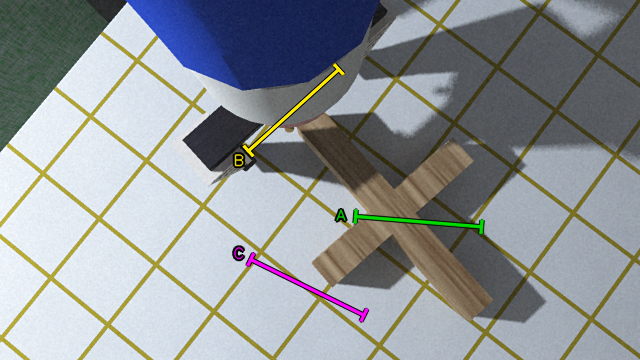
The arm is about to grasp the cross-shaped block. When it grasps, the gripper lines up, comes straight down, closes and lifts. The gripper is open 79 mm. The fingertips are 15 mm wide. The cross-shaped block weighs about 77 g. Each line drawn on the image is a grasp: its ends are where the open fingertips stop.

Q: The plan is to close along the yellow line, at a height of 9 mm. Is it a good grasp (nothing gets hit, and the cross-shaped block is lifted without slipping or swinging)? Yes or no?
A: No
